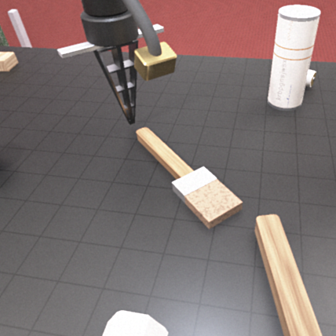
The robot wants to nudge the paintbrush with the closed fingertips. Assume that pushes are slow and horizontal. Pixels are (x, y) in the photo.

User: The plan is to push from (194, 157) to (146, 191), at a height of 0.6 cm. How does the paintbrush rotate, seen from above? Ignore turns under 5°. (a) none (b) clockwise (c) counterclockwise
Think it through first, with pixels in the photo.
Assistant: In the photo, it goes mostly left.
The center of mass is at (186, 176).
The push's line passes above the center of mass.
Pushing left, above the center of mass, turns it counterclockwise.
Answer: c
